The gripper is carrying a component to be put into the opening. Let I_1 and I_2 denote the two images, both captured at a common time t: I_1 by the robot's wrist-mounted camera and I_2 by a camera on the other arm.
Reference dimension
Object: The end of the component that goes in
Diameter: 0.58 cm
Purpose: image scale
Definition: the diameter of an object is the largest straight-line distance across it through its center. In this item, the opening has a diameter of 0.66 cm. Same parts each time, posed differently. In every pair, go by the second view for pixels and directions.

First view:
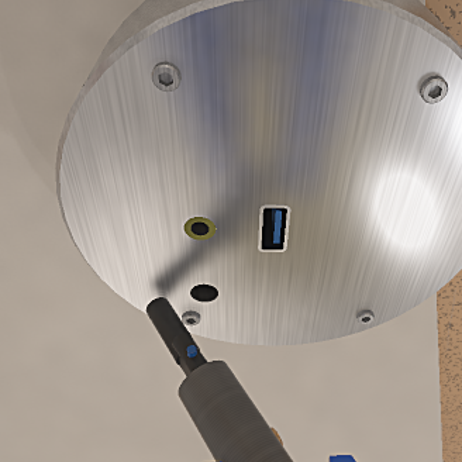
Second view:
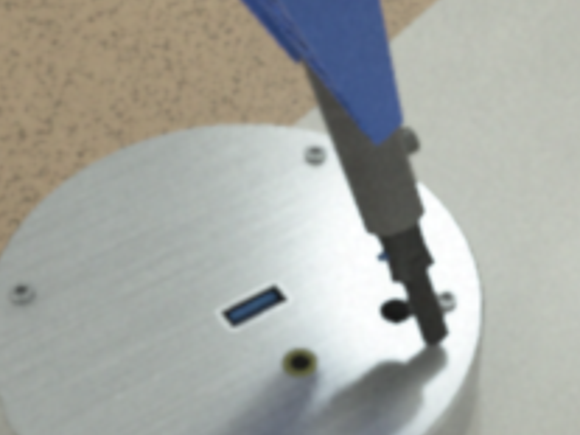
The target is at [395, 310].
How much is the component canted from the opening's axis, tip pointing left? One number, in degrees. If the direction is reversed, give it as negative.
-19
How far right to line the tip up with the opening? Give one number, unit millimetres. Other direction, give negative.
-7.9
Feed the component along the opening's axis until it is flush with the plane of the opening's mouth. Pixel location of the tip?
[435, 346]

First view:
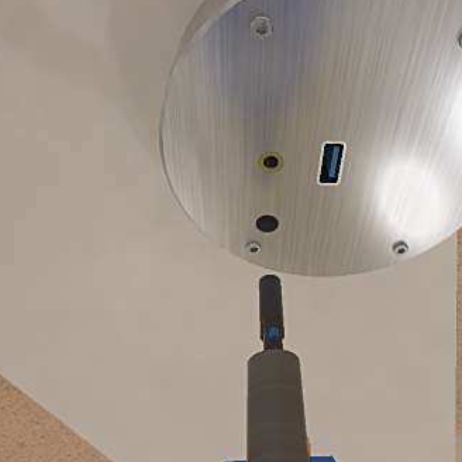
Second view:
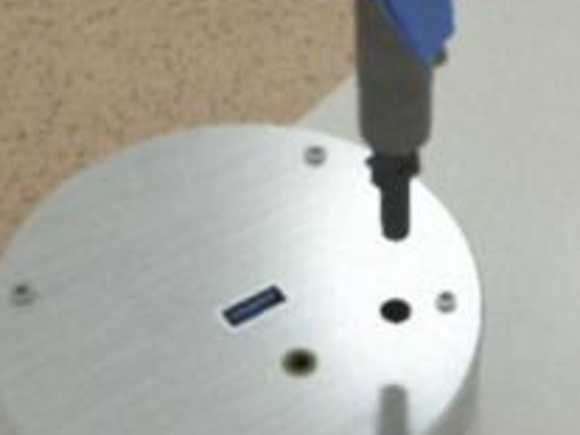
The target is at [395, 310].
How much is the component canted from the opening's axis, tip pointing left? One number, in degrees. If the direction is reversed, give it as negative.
0
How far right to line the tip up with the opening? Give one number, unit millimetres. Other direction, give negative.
0.0
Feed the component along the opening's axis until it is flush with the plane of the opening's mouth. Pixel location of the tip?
[395, 310]

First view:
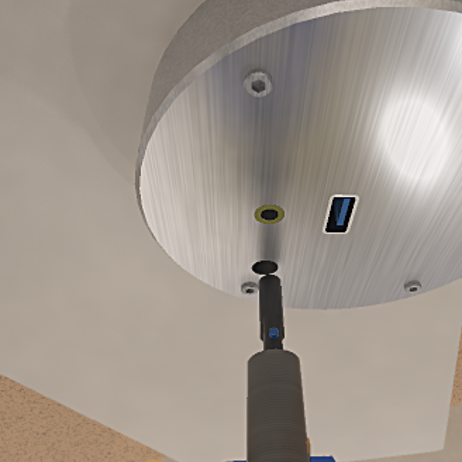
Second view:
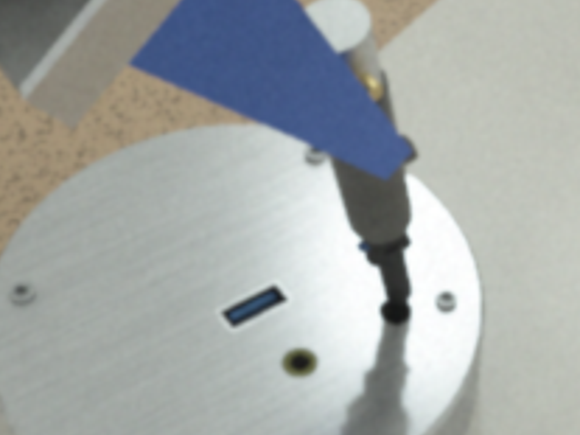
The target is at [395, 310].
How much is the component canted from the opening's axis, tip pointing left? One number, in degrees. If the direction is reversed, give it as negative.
-8
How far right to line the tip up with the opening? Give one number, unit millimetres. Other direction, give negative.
-0.6
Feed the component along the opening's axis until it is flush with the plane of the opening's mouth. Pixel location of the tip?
[398, 302]

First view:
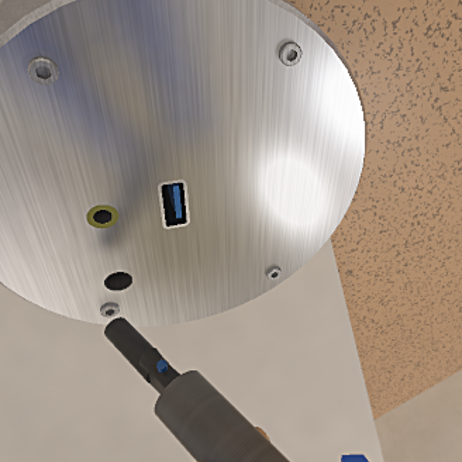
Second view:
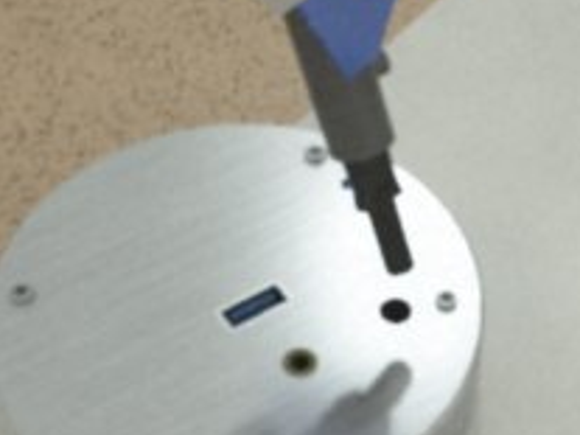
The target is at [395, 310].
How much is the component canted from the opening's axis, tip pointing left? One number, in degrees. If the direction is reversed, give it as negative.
-16
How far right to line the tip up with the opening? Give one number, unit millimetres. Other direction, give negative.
-0.9
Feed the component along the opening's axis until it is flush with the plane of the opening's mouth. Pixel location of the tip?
[400, 319]

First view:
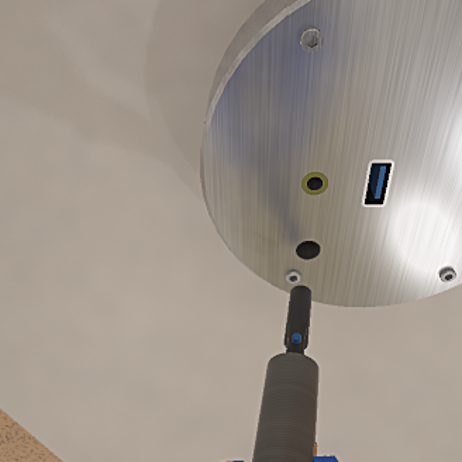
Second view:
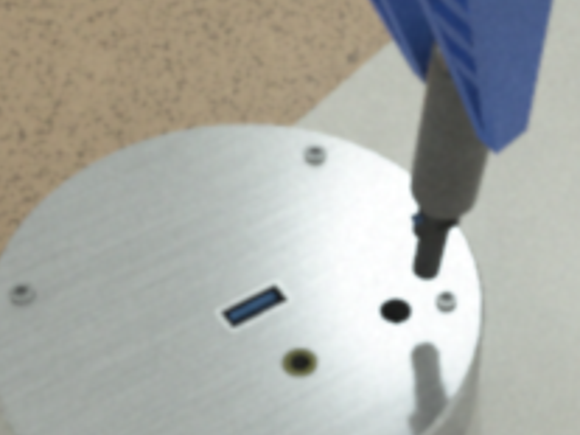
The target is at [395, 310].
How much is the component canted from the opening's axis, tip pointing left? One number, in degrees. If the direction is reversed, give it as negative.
6
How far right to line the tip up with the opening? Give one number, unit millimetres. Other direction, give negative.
-5.6
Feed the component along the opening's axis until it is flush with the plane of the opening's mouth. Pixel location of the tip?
[424, 308]

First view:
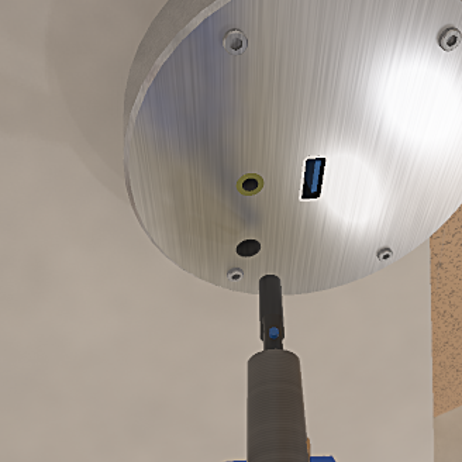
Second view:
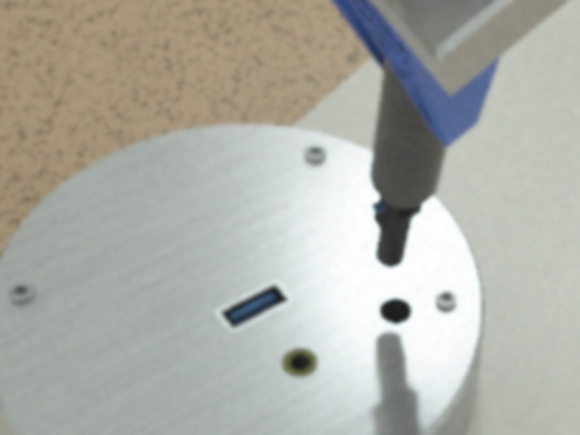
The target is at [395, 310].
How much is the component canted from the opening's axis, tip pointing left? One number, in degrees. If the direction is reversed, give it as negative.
6
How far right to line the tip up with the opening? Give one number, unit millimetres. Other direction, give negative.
1.1
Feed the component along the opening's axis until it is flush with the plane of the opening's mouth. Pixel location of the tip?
[390, 297]
